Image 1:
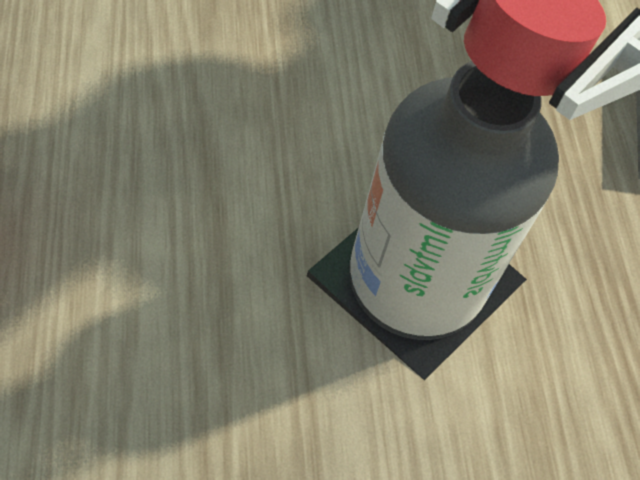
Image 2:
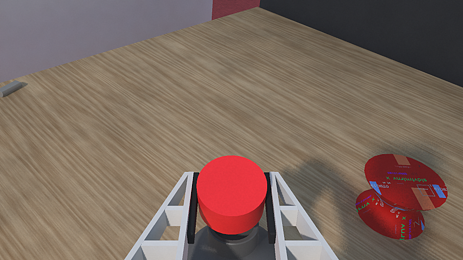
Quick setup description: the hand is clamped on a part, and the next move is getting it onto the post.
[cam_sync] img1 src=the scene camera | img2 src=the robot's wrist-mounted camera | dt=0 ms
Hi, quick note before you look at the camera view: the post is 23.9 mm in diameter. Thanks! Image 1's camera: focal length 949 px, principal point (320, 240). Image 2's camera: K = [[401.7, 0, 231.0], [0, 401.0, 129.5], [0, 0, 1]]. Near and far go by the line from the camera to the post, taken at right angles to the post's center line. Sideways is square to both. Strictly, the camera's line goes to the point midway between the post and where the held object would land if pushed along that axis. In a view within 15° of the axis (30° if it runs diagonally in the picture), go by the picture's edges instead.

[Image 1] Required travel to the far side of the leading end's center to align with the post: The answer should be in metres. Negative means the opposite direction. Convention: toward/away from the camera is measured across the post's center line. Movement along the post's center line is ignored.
-0.0013

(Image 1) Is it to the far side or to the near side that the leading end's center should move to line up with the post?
Near side

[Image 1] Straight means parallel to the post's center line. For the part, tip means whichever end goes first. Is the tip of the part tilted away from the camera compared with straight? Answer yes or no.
no

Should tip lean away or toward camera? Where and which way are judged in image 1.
away

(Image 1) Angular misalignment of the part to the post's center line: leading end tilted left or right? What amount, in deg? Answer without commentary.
4° left

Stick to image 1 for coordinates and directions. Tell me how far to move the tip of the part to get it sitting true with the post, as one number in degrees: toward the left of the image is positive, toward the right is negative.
-4°
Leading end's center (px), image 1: (518, 56)
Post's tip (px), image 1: (496, 93)
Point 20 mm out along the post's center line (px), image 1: (518, 42)
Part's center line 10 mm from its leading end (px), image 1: (536, 23)
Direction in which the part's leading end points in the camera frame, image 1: [-0.25, 0.62, 0.74]
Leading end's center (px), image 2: (231, 204)
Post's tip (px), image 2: (233, 223)
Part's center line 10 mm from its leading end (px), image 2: (231, 192)
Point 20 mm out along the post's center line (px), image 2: (233, 192)
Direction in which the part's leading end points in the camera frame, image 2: [-0.02, 0.63, 0.78]
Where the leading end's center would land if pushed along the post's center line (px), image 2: (231, 226)
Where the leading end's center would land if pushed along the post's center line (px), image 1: (503, 91)

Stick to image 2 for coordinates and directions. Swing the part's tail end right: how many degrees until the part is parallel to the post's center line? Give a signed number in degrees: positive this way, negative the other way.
-1

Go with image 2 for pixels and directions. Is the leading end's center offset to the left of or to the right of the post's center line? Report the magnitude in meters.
0.0009 m left

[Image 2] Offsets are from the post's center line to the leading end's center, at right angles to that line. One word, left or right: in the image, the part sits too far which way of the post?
left
